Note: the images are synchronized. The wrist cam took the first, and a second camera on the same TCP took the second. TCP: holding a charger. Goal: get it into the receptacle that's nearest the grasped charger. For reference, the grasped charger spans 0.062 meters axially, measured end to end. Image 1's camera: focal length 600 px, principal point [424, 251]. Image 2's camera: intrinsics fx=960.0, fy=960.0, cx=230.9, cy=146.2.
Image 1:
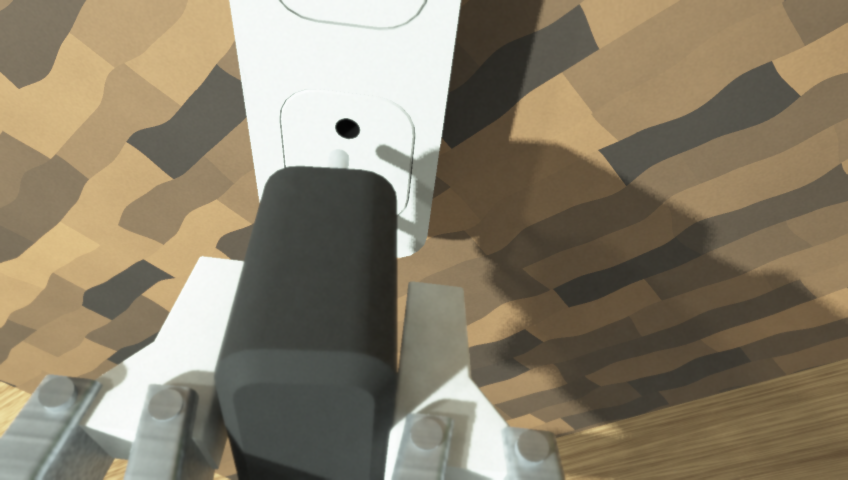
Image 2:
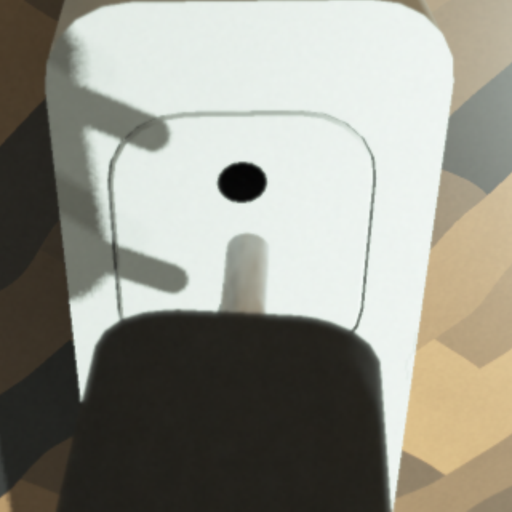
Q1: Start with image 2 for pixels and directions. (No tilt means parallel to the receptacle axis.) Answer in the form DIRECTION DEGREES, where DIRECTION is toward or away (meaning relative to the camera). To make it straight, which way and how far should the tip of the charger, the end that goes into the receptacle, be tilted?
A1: away 5

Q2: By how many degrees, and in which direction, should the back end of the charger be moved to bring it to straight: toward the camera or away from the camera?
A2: 5°, toward the camera

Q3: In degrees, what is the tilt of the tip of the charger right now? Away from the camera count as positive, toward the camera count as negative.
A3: -5°

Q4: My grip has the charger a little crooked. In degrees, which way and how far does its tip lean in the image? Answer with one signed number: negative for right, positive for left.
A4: -6°

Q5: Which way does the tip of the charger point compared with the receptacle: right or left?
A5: Right
